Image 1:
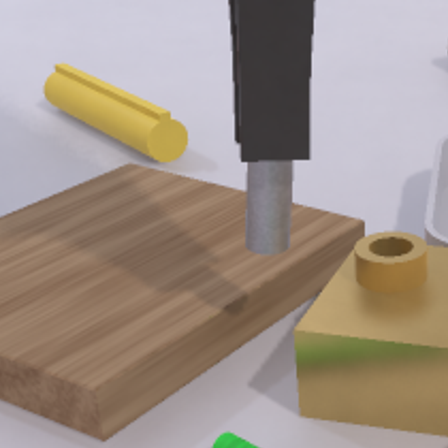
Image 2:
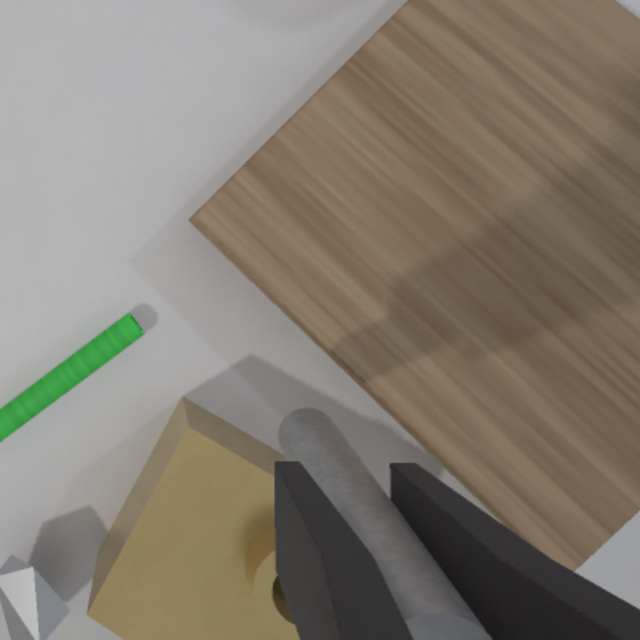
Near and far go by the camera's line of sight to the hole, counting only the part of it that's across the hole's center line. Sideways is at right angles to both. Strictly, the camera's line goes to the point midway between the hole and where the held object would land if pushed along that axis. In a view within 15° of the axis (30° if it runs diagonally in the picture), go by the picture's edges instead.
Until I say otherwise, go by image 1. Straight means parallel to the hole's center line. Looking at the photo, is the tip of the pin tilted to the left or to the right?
To the left.

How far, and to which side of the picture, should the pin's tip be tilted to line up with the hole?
6° to the right

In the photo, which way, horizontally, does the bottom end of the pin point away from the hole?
Left

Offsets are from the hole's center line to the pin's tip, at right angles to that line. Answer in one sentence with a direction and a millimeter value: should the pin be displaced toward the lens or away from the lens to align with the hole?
It should be displaced 3.9 mm away from the lens.

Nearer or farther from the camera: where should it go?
farther

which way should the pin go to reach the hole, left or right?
right

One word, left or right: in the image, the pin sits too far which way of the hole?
left
